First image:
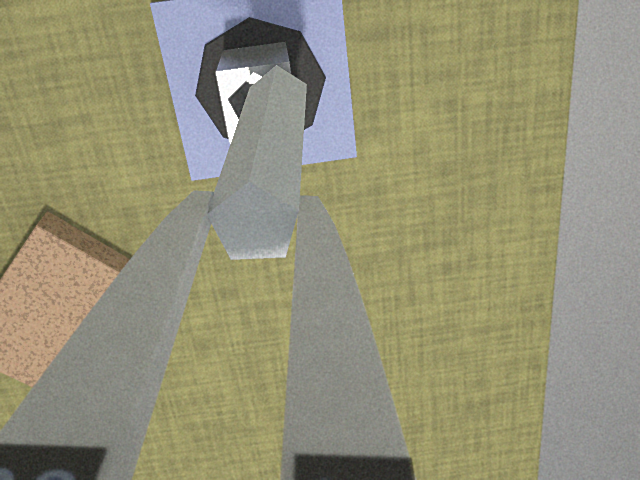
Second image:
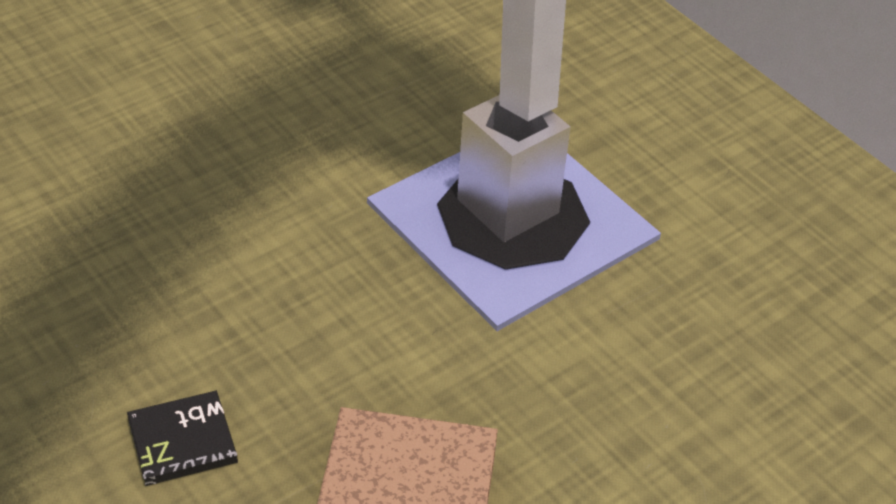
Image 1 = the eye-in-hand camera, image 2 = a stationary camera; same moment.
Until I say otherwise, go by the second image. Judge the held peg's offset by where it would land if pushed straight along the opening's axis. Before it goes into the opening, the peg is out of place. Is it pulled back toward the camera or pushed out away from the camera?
Pushed out
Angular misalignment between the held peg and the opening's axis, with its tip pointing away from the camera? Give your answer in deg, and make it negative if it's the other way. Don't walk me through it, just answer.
5
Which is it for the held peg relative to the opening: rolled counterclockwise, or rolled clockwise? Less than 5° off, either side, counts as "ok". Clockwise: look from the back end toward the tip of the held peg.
ok
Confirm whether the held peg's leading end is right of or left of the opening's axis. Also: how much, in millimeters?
right, 4.0 mm
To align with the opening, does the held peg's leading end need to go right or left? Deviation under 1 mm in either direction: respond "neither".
left
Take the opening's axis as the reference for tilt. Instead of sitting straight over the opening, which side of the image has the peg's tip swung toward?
Right
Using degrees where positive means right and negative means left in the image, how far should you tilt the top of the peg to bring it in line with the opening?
2°
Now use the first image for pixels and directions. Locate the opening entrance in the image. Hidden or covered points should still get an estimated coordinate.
(259,104)
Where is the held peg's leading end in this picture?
(279,94)
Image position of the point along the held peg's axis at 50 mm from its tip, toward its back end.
(270,138)
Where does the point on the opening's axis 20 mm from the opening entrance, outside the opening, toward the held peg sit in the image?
(258,117)
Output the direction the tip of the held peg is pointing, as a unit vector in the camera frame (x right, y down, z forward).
[0.00, -0.51, 0.86]
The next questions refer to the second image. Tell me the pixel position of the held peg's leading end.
(528,99)
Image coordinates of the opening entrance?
(516,119)
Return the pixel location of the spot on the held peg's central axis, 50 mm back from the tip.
(533,8)
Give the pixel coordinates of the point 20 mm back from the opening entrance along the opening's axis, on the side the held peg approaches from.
(520,81)
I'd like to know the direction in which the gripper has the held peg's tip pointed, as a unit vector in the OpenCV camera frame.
[0.00, 0.62, 0.78]
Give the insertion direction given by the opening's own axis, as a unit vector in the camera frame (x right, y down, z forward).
[-0.04, 0.69, 0.72]
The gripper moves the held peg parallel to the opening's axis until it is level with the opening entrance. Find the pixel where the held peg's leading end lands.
(527,106)
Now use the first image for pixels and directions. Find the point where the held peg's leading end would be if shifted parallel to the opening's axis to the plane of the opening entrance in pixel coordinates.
(278,92)
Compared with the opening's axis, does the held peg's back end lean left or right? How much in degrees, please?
left, 5°
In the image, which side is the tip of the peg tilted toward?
Right
